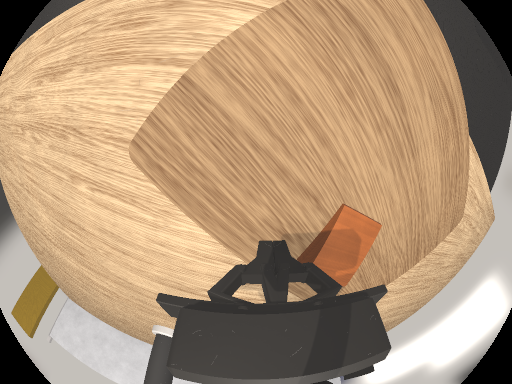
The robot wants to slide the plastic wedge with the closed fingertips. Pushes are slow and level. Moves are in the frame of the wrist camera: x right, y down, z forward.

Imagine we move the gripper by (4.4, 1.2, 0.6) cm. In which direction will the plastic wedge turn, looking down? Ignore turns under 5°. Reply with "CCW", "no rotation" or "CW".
no rotation

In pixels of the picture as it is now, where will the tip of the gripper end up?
(324, 254)

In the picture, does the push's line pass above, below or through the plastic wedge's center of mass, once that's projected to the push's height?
Through it
